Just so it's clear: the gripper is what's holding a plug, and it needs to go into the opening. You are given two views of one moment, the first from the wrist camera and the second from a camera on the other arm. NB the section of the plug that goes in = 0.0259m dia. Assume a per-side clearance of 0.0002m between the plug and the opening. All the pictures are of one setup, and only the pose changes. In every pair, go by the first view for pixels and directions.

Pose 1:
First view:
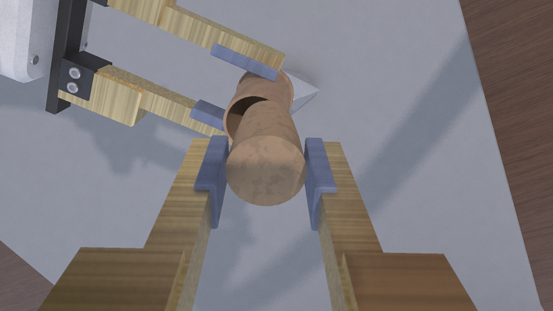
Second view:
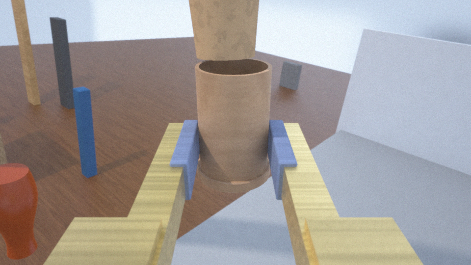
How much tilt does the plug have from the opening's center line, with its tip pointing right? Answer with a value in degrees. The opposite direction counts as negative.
-5
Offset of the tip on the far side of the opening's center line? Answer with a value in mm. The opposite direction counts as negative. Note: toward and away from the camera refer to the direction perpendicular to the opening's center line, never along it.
-2

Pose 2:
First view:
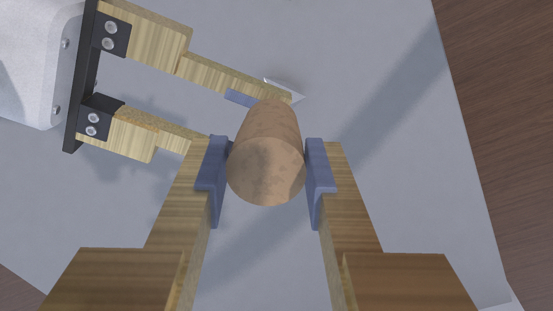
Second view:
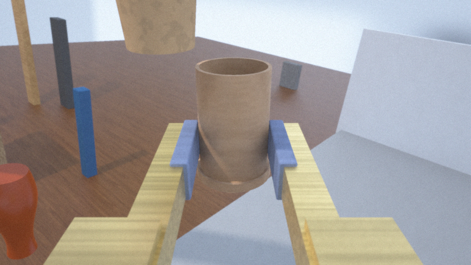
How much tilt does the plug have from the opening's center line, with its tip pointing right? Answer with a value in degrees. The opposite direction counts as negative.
3
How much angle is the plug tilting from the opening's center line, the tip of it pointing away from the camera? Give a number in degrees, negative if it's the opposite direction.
0
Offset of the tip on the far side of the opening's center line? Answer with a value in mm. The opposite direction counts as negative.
-26

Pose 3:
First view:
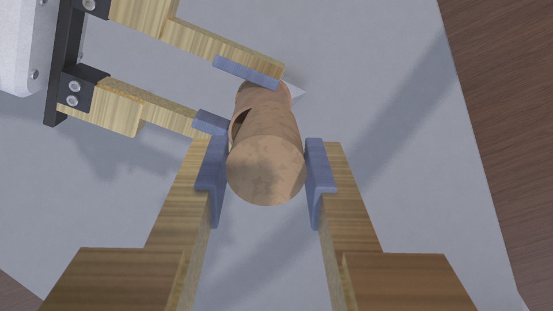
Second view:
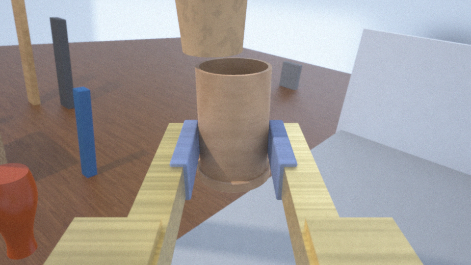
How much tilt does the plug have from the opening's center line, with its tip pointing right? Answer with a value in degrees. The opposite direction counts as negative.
1
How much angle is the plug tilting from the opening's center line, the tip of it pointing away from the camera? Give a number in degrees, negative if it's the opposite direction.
0
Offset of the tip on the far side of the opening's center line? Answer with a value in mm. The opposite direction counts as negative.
-7

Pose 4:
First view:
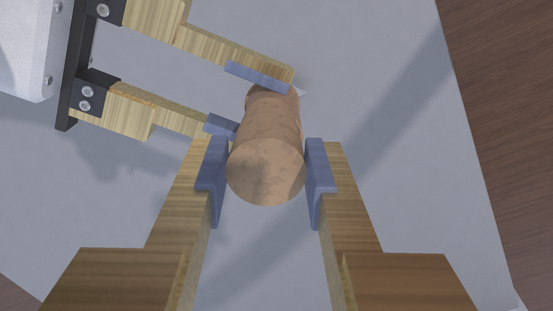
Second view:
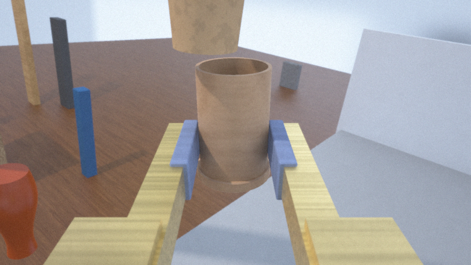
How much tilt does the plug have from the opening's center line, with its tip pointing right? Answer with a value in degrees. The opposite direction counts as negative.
1
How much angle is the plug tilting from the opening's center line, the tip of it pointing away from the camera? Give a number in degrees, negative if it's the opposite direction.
-3
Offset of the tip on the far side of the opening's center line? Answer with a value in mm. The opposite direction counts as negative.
-11

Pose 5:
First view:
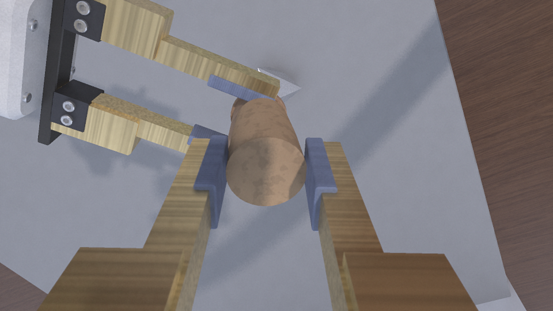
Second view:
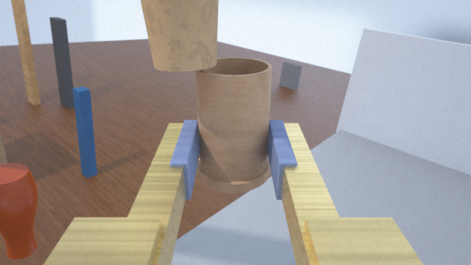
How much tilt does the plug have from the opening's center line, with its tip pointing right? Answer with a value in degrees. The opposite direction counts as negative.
-3
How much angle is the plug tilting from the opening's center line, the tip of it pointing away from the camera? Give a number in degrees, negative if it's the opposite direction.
1
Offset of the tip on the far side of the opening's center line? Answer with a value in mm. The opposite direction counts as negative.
-18

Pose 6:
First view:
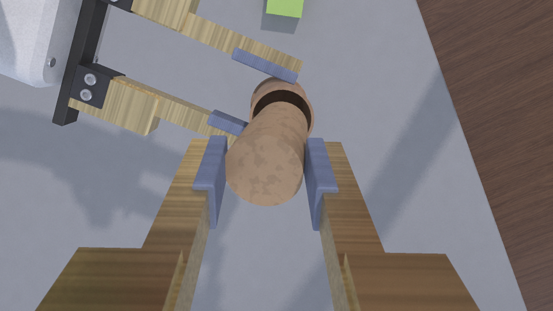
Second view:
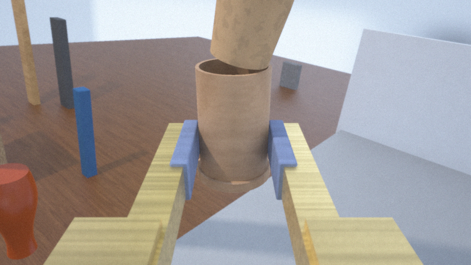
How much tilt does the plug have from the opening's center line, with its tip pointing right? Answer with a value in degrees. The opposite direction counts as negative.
11
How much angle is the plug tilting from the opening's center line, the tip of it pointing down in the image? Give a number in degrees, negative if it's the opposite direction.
-10
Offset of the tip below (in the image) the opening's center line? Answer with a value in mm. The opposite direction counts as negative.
2
